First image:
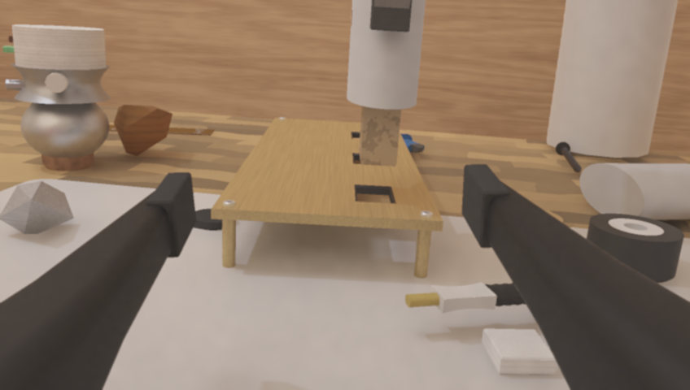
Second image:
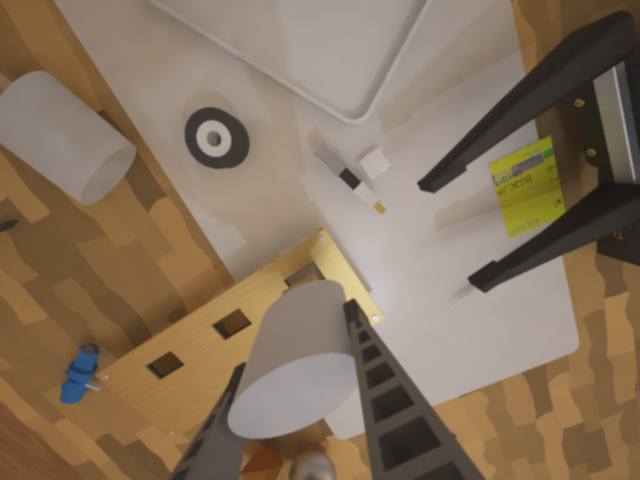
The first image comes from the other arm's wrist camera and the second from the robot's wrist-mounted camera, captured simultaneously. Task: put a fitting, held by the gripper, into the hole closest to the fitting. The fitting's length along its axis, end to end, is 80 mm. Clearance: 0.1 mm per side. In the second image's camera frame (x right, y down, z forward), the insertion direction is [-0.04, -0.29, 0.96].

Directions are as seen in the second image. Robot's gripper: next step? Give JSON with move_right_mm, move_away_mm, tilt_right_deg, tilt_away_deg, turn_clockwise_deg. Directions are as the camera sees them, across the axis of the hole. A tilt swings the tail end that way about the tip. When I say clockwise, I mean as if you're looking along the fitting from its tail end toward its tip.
{"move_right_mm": 0.0, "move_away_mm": 0.0, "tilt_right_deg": 0, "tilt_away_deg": 0, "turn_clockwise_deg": 0}
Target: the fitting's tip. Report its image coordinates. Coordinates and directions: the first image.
(376, 159)
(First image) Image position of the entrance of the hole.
(374, 193)
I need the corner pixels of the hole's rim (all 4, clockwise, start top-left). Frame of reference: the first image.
(356, 184), (389, 186), (393, 202), (357, 200)
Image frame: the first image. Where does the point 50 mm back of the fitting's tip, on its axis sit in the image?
(386, 31)
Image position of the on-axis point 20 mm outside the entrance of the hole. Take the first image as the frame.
(377, 145)
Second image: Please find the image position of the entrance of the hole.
(304, 279)
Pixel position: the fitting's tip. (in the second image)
(303, 289)
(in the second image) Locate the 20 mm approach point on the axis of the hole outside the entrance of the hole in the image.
(303, 293)
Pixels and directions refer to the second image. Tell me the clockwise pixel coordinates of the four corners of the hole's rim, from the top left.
(285, 281), (313, 263), (324, 278), (296, 296)
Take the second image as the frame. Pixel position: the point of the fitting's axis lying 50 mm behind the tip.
(299, 340)
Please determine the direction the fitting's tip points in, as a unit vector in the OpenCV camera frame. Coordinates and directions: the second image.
[-0.04, -0.29, 0.96]
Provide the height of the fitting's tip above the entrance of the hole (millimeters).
15 mm
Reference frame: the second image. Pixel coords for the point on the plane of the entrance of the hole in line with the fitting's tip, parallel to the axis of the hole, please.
(304, 279)
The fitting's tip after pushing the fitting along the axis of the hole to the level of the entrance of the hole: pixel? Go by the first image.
(374, 193)
